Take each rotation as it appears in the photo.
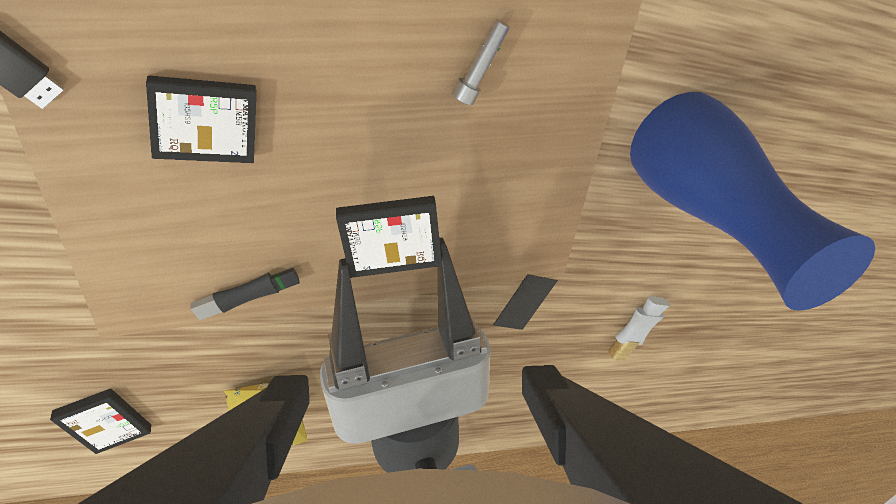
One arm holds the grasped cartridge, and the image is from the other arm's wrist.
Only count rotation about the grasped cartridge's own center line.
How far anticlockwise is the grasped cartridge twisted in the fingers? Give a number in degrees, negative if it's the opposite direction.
-9.7
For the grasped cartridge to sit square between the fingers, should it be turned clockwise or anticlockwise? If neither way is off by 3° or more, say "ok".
Anticlockwise
